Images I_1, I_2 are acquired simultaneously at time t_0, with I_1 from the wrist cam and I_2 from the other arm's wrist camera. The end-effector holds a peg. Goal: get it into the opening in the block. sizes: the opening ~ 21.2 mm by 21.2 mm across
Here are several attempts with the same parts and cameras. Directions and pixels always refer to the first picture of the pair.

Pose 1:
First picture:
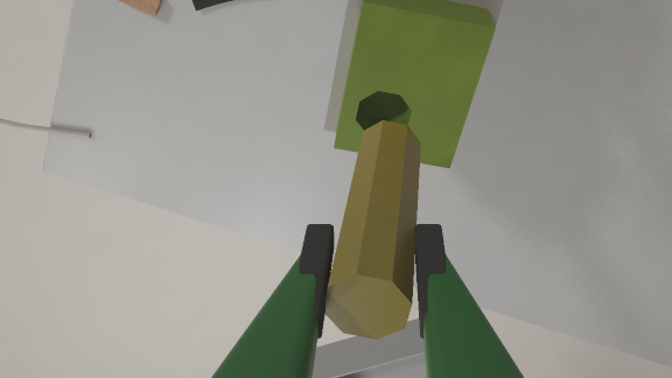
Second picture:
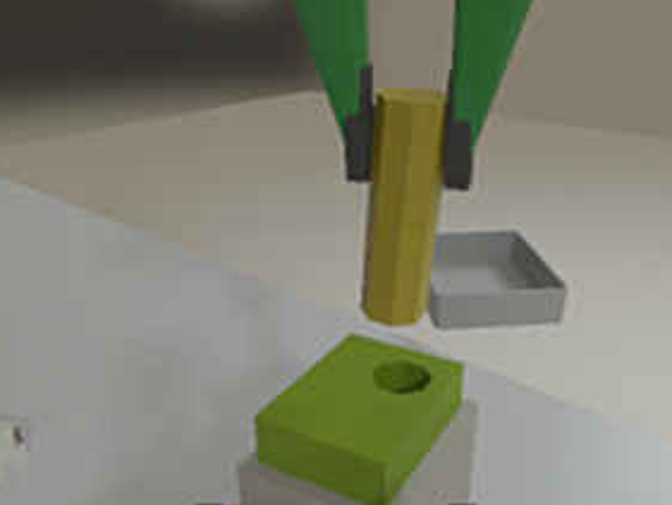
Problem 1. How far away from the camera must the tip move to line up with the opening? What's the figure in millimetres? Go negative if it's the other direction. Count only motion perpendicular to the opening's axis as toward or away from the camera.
5.4
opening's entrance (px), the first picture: (383, 115)
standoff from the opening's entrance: 29.4 mm

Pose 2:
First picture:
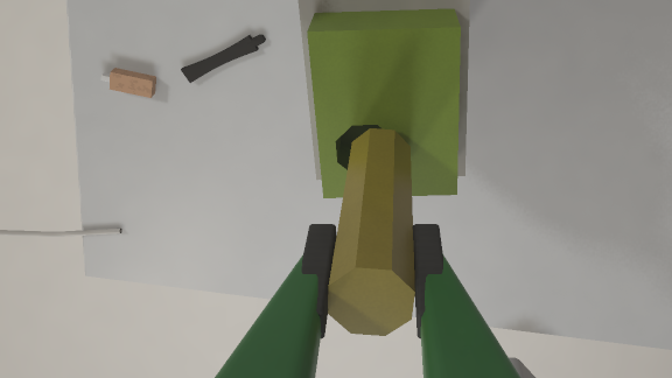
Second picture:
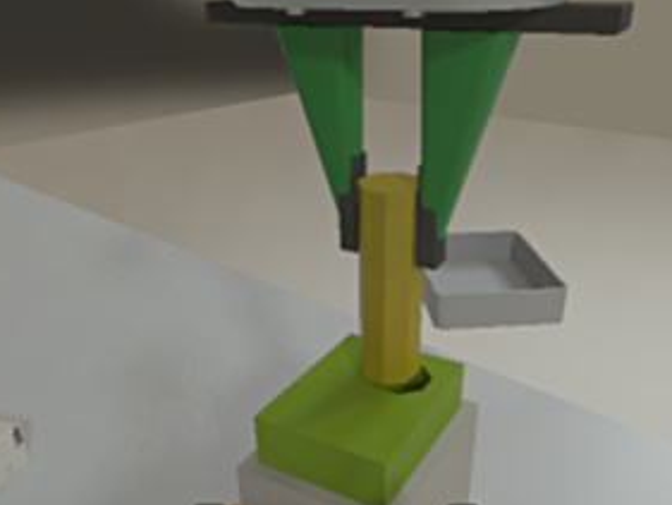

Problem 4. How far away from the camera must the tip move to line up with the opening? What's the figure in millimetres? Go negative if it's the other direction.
0.3
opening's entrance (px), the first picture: (366, 151)
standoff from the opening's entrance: 2.5 mm

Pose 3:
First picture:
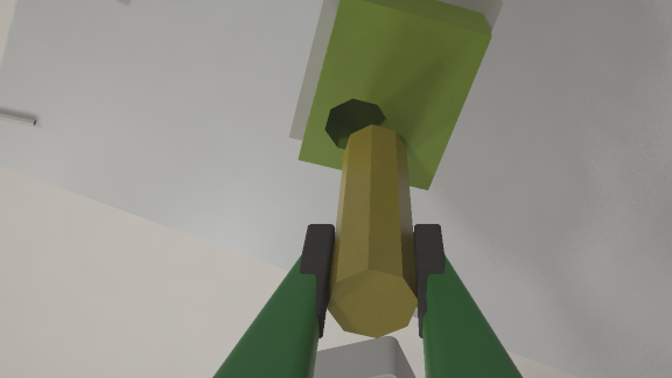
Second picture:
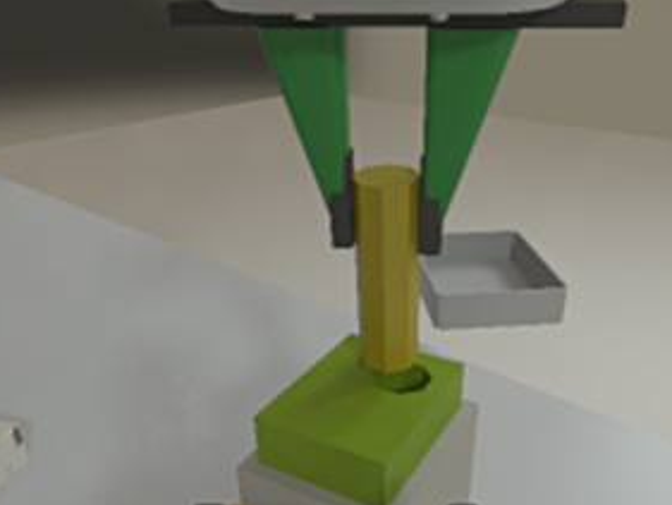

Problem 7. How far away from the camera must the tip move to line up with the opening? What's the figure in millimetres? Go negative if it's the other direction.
-7.8
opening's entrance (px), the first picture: (357, 126)
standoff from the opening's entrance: 3.5 mm

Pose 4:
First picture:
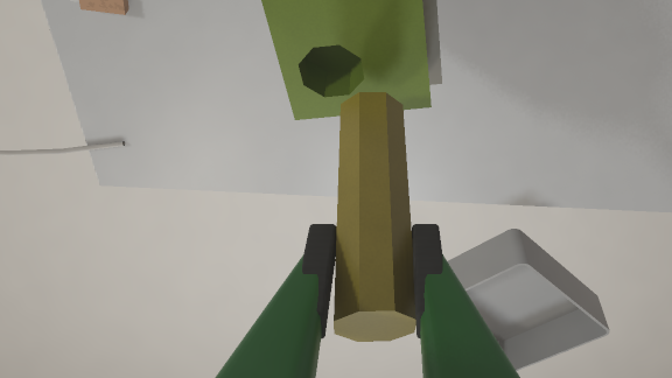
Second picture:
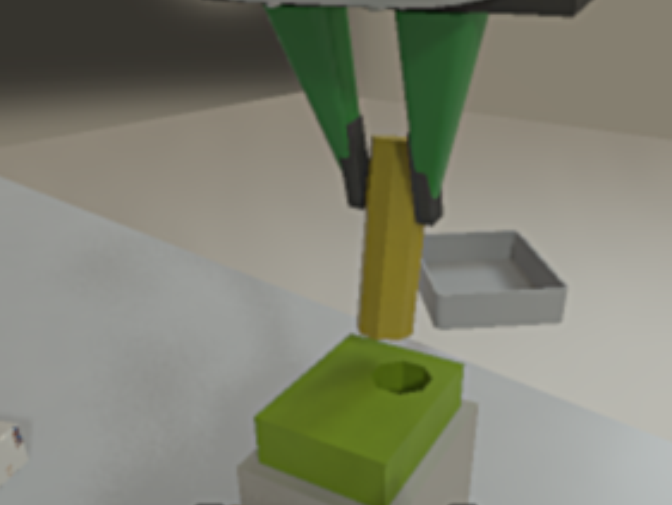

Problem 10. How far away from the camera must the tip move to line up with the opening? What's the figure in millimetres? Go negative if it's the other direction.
-7.5
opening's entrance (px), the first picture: (331, 71)
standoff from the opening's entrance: 11.2 mm

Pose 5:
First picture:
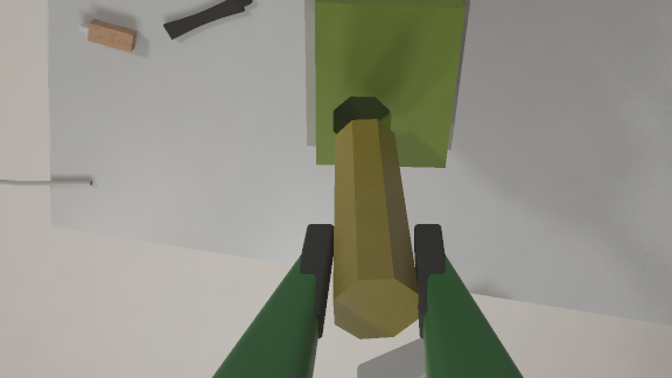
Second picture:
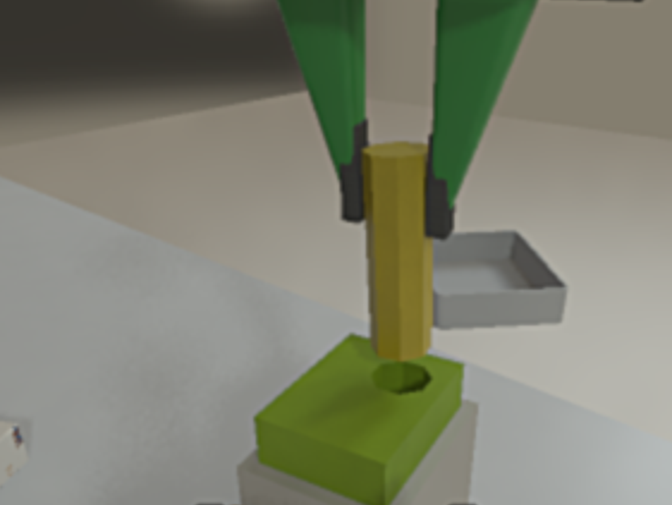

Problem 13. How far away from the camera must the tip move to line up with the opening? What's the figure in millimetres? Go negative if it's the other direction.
-1.7
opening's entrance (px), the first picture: (362, 121)
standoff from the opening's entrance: 11.9 mm
